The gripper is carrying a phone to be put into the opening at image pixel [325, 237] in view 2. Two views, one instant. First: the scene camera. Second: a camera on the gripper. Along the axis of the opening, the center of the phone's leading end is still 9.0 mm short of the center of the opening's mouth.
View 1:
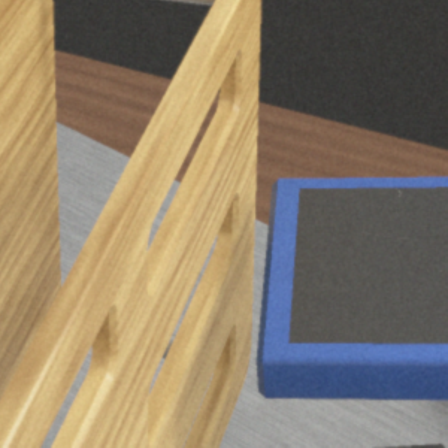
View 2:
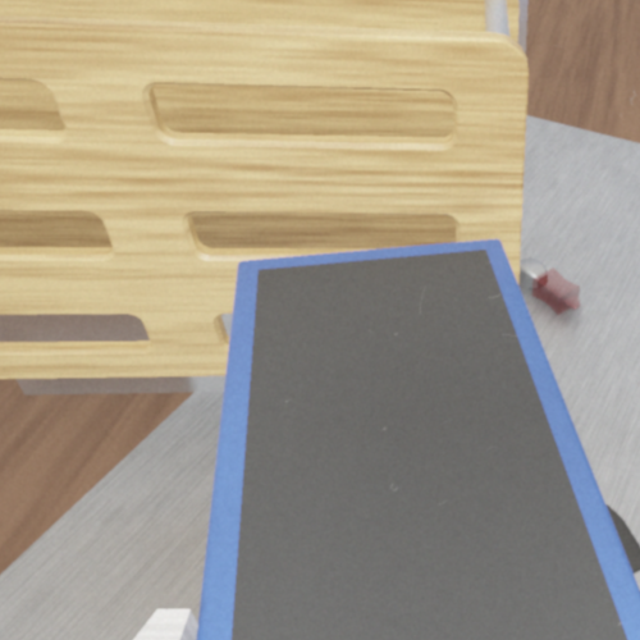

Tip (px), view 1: [265, 282]
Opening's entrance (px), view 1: [196, 312]
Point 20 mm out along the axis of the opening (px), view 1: [315, 332]
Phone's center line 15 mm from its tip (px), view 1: [355, 282]
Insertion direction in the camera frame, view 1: [-0.94, -0.13, 0.32]
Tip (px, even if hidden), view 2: [375, 263]
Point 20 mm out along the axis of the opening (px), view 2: [311, 295]
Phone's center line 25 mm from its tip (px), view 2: [386, 334]
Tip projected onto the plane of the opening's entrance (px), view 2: [379, 238]
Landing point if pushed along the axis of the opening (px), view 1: [213, 273]

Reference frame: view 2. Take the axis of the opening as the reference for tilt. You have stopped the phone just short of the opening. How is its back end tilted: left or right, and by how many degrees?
Right, 9°

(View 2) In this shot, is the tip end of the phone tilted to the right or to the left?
It's tilted to the left.

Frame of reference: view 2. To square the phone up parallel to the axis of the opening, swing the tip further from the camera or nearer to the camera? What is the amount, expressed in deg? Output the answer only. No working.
7° nearer

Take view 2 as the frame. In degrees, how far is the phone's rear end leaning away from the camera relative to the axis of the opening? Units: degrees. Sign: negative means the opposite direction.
-7

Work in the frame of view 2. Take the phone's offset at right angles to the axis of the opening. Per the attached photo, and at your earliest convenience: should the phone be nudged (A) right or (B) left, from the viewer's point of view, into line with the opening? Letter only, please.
B

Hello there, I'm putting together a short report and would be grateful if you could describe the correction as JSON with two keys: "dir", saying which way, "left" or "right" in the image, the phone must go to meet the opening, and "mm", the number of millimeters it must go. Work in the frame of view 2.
{"dir": "left", "mm": 11.4}

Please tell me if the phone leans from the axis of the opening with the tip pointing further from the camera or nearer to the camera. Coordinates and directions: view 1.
Nearer
